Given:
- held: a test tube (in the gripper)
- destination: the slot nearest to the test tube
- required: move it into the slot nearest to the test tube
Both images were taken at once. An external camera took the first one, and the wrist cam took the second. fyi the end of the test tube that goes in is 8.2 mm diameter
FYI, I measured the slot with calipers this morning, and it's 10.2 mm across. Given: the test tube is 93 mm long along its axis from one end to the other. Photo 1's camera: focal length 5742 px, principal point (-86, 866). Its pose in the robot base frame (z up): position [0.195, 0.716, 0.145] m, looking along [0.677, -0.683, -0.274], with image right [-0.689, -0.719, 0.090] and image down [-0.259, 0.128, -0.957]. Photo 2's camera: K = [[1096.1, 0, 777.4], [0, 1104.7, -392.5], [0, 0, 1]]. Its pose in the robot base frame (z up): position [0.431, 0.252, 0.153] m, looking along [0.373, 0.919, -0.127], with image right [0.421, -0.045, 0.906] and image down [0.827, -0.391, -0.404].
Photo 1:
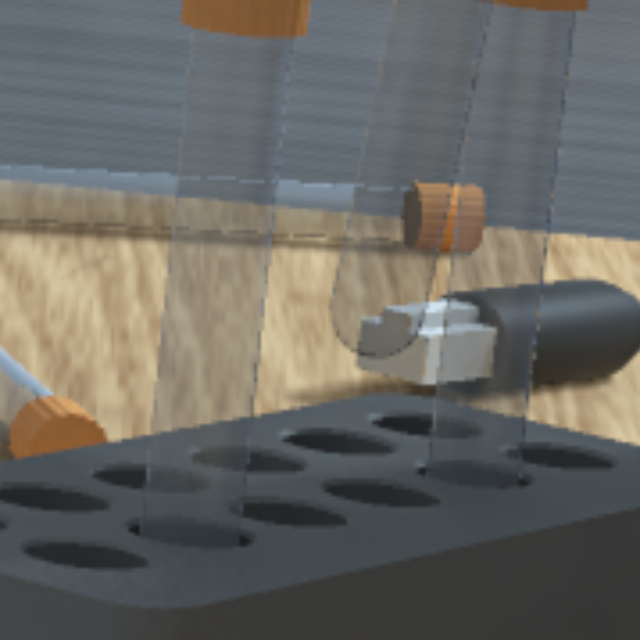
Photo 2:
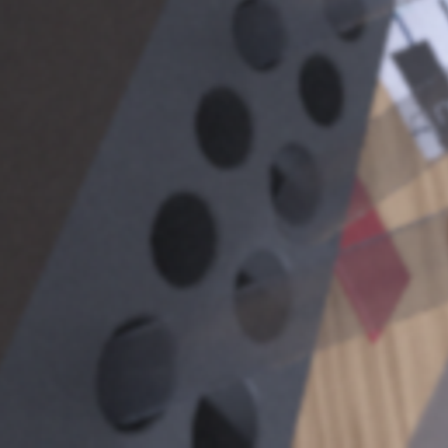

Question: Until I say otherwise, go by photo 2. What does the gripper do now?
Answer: Tilt the test tube's rear end 11° toward the bottom of the picture and 4° away from the viewer, pivoting on its tip. Shift the test tube 2 mm toward the top of the picture and 2 mm toward the viewer. Then push it straight in.
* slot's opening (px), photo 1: (383, 492)
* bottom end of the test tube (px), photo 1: (368, 353)
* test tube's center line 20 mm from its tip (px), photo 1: (415, 135)
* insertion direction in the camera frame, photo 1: [-0.09, 0.96, 0.27]
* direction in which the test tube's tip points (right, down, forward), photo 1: [-0.16, 0.88, 0.45]
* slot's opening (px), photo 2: (187, 237)
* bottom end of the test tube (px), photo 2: (286, 222)
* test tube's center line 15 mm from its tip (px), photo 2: (383, 155)
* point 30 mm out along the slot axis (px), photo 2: (407, 150)
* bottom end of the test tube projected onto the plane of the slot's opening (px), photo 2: (205, 254)
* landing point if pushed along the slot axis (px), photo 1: (353, 483)
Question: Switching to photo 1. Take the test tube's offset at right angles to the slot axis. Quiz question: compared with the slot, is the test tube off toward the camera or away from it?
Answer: Away from it
